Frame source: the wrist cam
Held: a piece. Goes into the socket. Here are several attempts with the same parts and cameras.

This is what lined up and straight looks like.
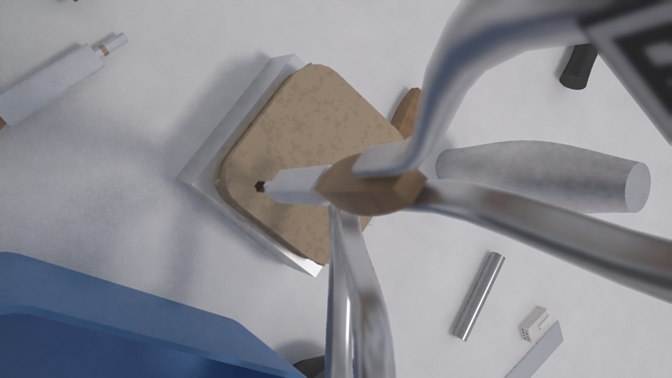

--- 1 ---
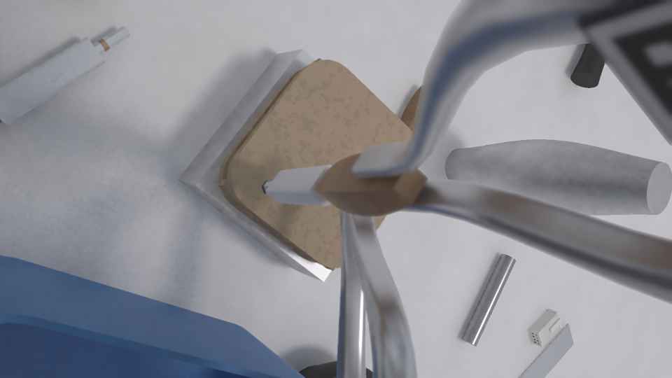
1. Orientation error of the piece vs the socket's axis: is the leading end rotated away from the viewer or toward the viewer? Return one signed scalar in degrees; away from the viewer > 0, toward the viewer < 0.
0.0
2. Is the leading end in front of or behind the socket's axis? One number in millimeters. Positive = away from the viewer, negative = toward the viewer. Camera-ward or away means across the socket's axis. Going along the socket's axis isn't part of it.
0
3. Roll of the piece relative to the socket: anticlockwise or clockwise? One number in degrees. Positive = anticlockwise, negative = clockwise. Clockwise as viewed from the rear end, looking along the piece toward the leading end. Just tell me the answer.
0.0
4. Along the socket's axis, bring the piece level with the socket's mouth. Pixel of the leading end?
x=268, y=187
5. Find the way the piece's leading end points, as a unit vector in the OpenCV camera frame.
[-0.43, 0.00, 0.90]
